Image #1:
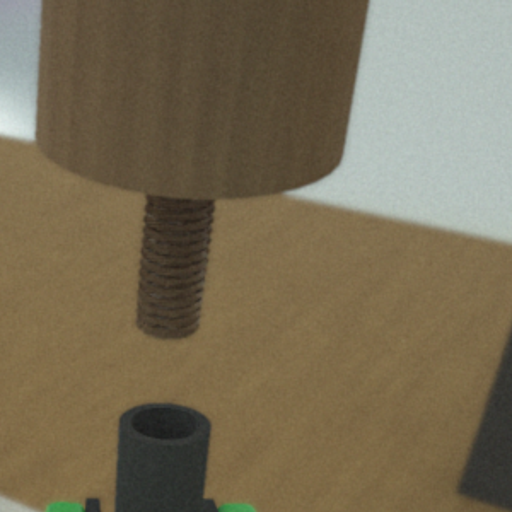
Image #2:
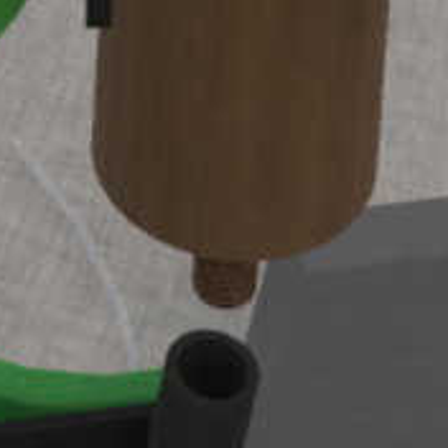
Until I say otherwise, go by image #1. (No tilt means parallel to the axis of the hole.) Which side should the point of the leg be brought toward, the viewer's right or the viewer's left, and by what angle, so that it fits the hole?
The viewer's right, 2°

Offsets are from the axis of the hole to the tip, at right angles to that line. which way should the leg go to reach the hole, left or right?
right

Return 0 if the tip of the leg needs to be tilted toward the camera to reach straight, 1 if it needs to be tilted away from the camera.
0
